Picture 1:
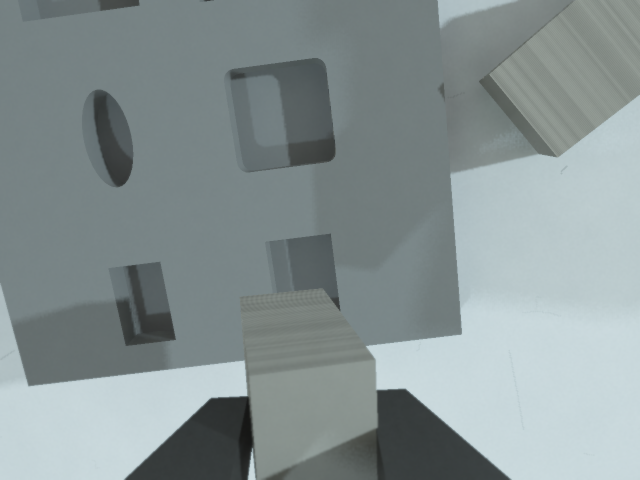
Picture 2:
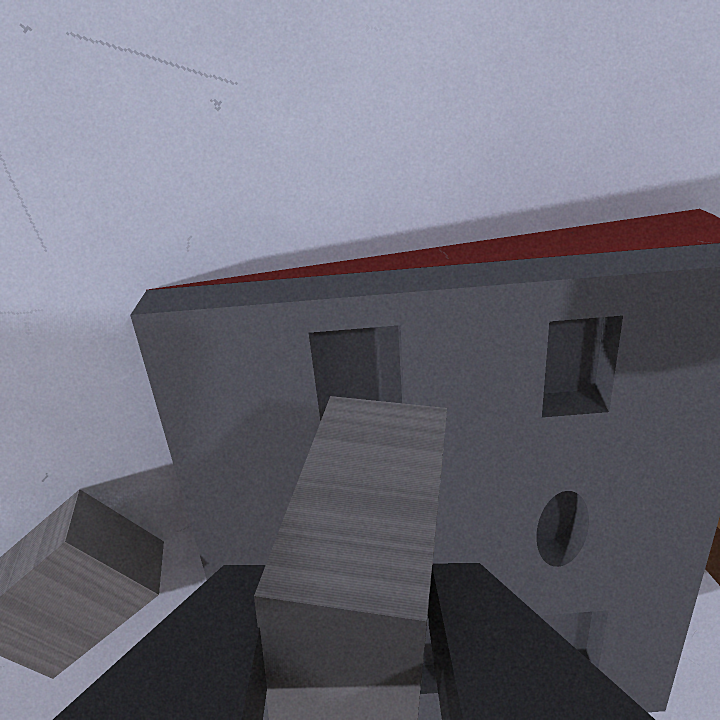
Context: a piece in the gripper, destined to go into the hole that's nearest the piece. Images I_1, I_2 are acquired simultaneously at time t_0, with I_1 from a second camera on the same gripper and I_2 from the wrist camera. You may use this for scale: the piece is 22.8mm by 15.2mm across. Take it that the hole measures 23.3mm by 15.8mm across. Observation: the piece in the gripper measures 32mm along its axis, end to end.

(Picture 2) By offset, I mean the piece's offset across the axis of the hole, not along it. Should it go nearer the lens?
No
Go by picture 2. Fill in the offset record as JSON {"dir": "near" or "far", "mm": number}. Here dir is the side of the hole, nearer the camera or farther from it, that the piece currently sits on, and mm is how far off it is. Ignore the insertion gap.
{"dir": "near", "mm": 4}
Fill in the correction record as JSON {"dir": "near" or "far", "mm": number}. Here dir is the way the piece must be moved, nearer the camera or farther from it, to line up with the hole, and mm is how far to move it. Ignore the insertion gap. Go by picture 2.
{"dir": "far", "mm": 4}
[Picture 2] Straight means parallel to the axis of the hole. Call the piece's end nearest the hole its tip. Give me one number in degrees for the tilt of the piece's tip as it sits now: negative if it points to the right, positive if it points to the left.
-11°
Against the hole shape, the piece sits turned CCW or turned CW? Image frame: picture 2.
CW
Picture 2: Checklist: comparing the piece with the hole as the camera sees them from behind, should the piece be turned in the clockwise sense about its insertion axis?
No
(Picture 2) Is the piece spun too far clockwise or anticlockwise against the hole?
clockwise
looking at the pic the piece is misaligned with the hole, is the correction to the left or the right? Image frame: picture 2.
to the left
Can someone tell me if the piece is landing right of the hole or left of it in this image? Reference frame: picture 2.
It's landing right of it.
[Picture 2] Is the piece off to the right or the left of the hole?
It's off to the right.
